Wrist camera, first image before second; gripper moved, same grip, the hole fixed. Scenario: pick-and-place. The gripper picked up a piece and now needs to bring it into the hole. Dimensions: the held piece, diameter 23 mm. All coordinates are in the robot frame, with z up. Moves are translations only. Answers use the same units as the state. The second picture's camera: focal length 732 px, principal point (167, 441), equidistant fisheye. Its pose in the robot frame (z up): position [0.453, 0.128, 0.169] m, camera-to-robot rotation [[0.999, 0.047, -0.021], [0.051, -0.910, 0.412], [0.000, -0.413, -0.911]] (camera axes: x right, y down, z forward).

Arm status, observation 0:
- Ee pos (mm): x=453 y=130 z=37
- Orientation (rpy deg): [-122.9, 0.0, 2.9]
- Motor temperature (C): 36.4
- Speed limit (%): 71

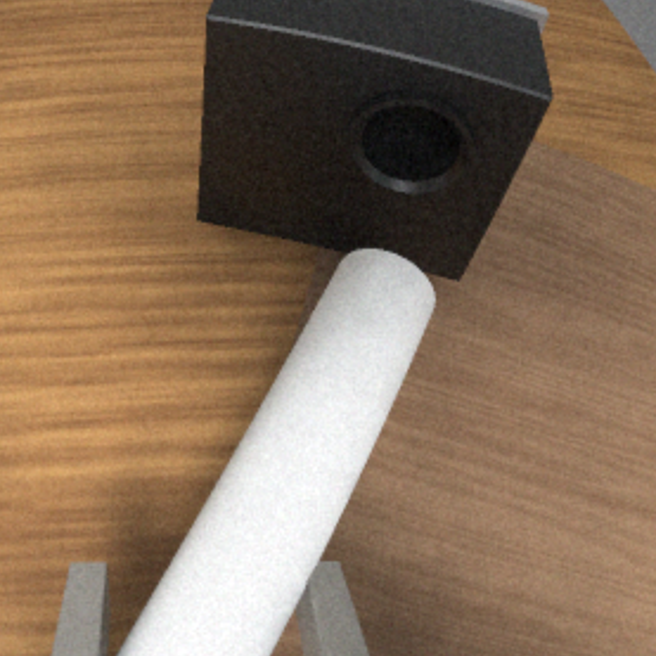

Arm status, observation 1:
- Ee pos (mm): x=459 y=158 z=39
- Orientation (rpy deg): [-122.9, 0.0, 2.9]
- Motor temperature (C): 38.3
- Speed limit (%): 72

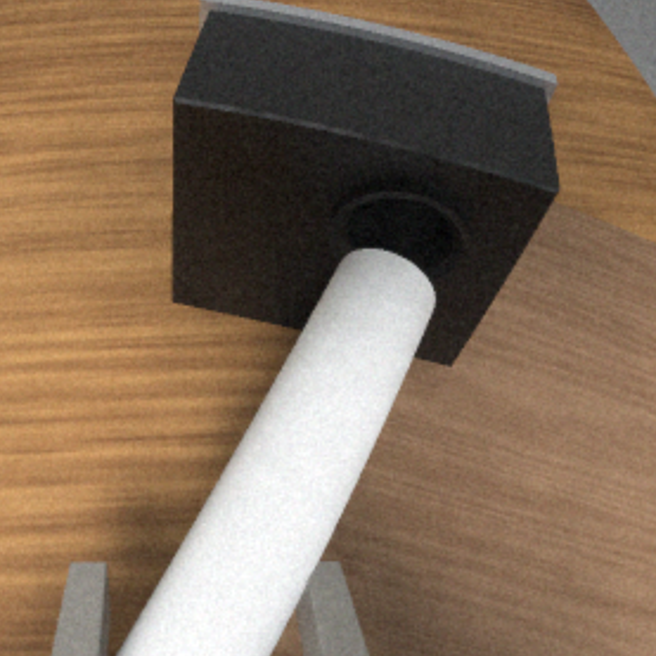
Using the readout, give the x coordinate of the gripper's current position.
459 mm
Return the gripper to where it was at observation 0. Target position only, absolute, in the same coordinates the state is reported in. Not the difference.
x=453 y=130 z=37
